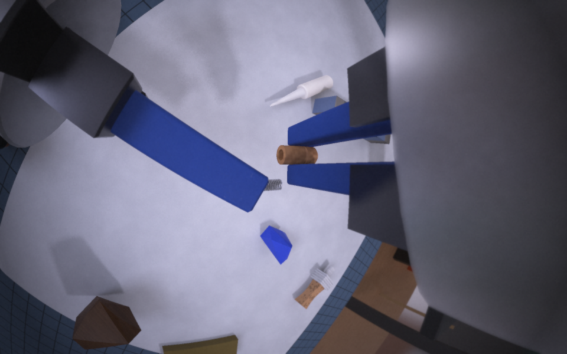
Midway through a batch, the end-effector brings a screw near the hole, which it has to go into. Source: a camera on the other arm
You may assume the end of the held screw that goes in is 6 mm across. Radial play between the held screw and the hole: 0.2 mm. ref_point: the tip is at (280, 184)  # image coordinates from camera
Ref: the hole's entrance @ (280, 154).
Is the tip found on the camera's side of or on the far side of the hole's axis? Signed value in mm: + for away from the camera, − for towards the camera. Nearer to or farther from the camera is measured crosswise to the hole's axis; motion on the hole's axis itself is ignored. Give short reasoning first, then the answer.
Tip at (280, 184), hole at (280, 154)
Gap along the axis ≈ 6.8 mm
Pushed straight in, it lands at (291, 183)
Its miss has a component of 10.2 px towards the camera
Scale that way ≈ 0.87 px/mm
Offset = 10.2 / 0.87 = 11.7 mm
Answer: -11.7
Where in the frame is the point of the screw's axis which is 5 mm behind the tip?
(271, 185)
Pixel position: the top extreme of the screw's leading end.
(279, 178)
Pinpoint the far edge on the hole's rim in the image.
(278, 155)
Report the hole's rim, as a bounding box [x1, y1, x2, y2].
[278, 149, 283, 160]
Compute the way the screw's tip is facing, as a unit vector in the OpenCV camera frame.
[0.87, -0.04, 0.48]
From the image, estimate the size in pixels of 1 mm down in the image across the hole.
1.7
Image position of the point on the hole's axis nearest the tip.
(270, 154)
